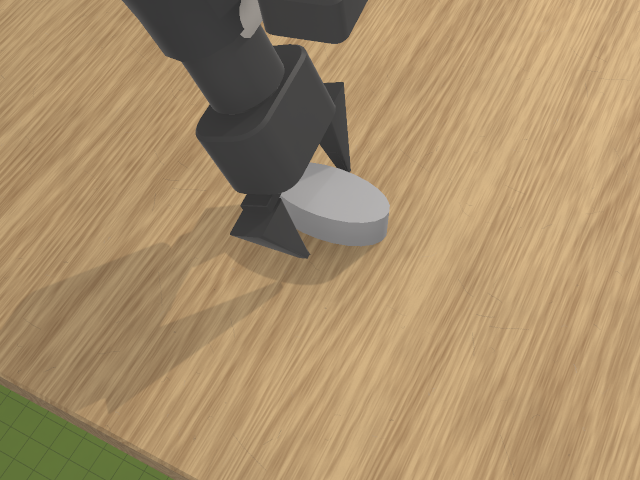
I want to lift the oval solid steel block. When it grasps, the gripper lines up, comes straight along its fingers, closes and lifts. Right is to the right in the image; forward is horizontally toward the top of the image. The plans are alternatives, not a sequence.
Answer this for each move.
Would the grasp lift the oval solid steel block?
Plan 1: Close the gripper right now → Yes
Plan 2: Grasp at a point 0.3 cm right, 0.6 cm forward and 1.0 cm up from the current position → Yes
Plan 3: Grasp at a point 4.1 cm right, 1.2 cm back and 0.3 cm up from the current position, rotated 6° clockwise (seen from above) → No
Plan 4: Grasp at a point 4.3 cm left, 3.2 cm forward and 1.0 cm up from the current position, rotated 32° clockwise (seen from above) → No
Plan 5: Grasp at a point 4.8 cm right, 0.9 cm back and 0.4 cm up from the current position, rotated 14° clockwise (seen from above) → No
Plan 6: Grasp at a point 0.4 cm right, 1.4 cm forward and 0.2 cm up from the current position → Yes
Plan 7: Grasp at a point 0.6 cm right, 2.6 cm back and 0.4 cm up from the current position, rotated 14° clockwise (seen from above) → No
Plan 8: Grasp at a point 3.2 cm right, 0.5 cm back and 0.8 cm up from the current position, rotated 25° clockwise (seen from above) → No
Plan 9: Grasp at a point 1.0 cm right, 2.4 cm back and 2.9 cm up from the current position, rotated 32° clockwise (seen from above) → No
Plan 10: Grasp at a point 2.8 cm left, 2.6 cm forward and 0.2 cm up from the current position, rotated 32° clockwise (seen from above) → No
